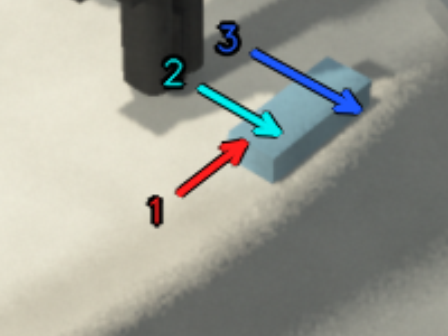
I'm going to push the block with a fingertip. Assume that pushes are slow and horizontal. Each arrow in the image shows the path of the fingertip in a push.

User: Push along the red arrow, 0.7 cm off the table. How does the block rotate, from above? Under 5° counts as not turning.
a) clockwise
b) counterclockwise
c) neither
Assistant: c
